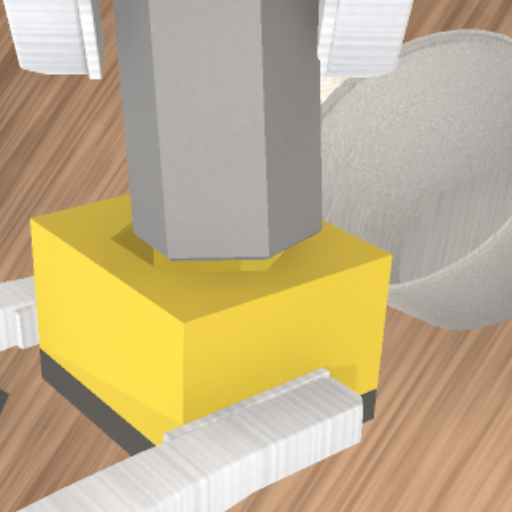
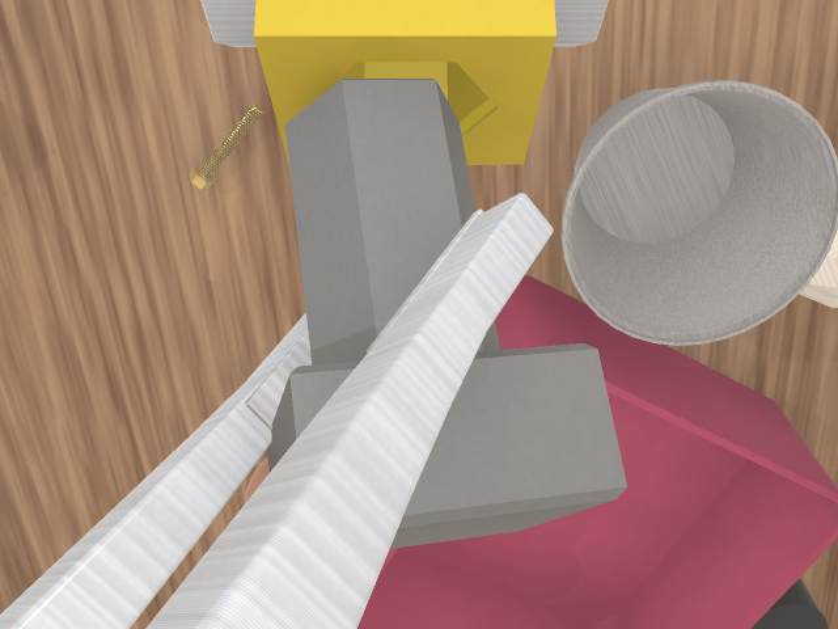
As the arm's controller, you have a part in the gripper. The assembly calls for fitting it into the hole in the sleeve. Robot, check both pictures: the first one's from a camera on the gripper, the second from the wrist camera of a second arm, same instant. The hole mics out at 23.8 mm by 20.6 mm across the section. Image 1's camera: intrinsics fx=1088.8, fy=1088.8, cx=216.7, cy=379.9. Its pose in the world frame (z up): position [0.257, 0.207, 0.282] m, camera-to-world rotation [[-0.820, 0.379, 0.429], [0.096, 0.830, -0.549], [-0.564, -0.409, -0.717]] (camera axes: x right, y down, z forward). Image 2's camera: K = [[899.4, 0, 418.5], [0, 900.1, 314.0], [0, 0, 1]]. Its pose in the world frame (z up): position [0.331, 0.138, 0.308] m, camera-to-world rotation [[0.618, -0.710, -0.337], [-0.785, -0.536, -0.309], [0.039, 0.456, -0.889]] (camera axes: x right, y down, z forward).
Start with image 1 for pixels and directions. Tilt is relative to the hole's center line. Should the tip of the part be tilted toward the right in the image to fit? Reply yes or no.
no
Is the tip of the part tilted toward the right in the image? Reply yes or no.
yes
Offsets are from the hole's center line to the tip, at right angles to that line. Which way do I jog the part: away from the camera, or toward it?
away
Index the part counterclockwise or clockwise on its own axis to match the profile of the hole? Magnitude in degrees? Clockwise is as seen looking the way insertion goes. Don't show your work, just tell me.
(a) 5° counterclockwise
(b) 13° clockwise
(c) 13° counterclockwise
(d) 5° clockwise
c
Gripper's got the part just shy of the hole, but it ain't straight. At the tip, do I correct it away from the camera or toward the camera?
Away
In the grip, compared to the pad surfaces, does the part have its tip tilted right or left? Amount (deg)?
Right, 4°
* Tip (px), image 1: x=227, y=235
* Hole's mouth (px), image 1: x=206, y=235
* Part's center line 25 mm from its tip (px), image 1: x=215, y=18
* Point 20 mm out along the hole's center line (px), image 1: x=209, y=74
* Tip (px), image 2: x=373, y=120
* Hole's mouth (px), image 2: x=406, y=108
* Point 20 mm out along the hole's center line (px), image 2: x=406, y=253
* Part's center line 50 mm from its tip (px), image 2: x=432, y=514
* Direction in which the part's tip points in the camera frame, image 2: [-0.15, -0.94, 0.30]
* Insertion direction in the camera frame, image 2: [-0.01, -0.95, 0.31]
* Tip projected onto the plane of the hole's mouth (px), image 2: x=373, y=109
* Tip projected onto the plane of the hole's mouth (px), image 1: x=226, y=247
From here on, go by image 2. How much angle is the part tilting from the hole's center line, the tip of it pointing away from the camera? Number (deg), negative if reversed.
0
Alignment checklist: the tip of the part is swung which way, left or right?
left
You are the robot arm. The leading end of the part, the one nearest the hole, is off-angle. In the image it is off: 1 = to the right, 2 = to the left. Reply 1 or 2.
2
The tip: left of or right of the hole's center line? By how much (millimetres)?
Left, 4.1 mm
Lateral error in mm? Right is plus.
-4.1 mm
